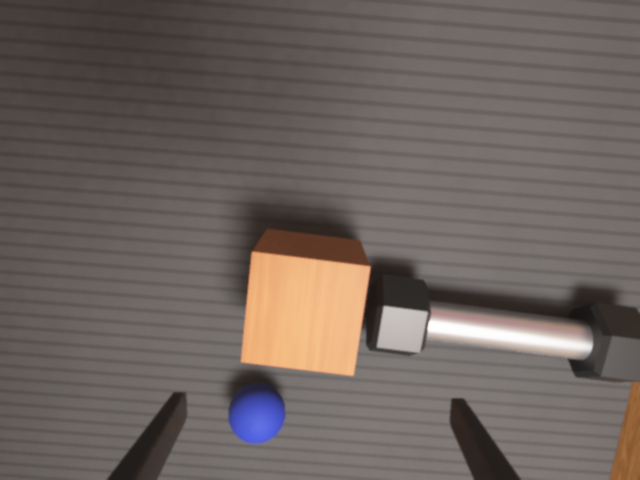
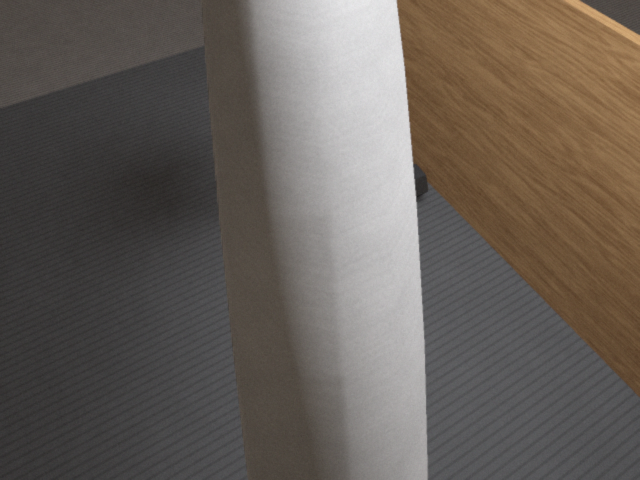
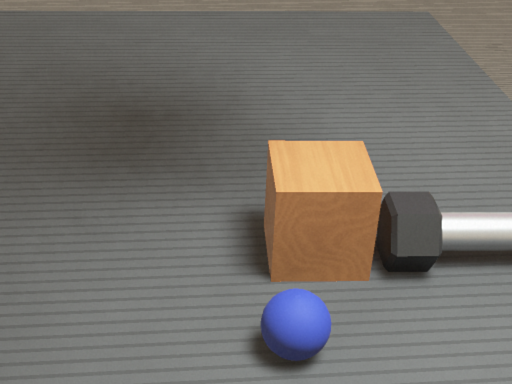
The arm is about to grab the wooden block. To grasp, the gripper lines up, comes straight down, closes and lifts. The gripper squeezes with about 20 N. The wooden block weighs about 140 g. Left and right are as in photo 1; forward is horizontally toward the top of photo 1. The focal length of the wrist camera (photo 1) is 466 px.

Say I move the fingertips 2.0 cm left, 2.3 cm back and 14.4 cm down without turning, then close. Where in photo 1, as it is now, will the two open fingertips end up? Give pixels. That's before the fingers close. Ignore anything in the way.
(224, 306) and (348, 308)

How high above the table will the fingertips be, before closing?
3.1 cm

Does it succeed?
No

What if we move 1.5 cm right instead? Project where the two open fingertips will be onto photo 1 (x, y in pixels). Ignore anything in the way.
(240, 404) and (504, 410)

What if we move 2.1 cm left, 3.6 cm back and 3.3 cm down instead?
(161, 444) and (362, 449)

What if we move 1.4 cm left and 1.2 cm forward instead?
(133, 363) and (401, 369)

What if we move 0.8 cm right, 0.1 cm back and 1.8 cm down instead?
(228, 373) and (460, 379)

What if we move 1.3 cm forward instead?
(184, 361) and (452, 367)
